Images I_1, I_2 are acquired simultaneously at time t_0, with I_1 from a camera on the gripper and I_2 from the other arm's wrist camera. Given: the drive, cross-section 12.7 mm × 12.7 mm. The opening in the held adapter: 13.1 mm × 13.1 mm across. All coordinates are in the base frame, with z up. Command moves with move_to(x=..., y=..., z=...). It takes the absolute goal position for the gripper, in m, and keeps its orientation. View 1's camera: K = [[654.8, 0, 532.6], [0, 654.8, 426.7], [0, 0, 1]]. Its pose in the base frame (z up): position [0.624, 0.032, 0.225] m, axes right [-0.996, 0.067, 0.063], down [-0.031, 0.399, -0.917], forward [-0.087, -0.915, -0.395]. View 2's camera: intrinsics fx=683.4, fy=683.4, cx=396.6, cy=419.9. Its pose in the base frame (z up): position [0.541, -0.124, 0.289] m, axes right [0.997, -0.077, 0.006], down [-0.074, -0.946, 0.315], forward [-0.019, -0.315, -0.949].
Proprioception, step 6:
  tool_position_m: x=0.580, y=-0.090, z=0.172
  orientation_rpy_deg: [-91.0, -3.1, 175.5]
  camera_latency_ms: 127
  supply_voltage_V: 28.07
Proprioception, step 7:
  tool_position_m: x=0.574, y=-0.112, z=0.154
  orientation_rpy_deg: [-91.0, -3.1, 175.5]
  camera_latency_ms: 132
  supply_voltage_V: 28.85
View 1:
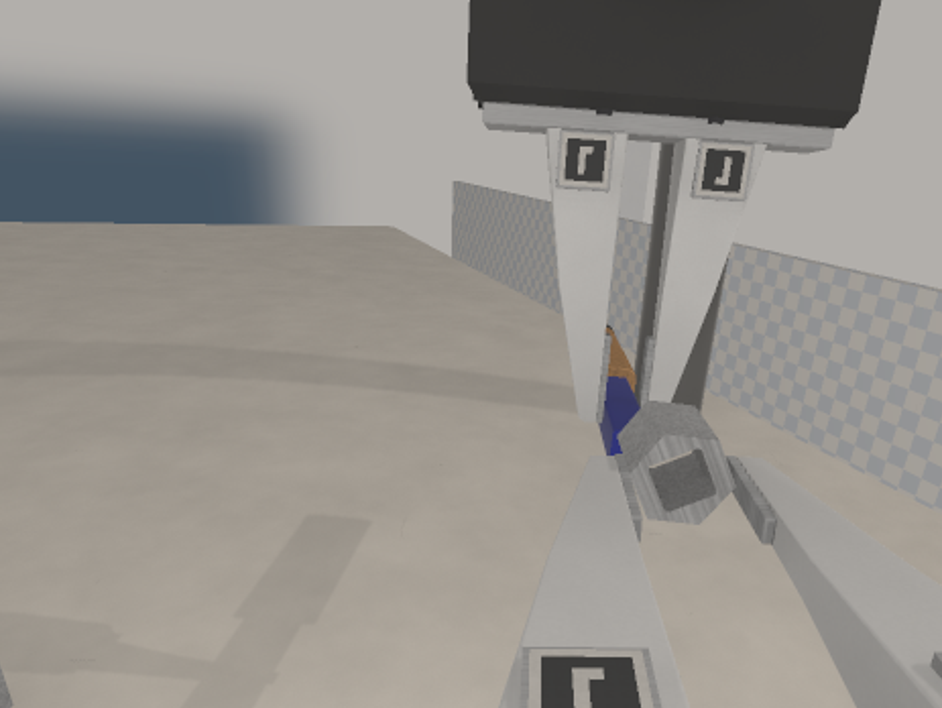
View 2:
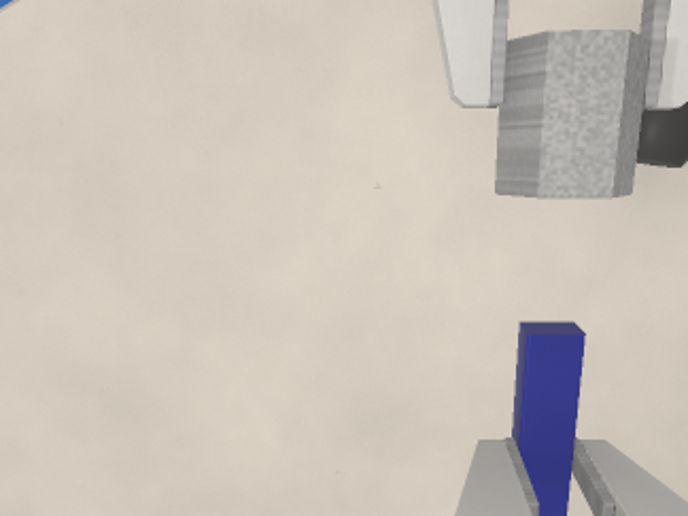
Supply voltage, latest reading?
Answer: 28.85 V
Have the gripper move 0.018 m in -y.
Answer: move_to(x=0.574, y=-0.130, z=0.154)
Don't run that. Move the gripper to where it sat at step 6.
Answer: move_to(x=0.580, y=-0.090, z=0.172)
